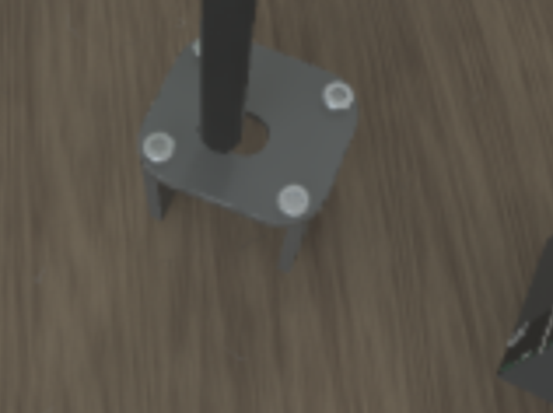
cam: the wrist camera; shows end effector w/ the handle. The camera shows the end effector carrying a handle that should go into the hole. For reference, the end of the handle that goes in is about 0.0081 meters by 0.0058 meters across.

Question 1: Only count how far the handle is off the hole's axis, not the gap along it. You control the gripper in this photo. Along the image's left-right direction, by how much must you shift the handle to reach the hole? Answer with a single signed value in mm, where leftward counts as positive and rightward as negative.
-3.7 mm

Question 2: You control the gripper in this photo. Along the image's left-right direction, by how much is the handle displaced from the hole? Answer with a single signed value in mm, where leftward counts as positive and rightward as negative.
+3.7 mm

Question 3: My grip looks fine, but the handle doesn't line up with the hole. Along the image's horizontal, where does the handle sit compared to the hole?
To the left of it.

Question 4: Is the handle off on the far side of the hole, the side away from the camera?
No

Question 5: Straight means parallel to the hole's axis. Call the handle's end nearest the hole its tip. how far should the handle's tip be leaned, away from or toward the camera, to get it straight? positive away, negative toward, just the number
+3.4°

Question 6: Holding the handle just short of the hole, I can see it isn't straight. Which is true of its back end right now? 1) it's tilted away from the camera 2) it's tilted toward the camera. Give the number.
1
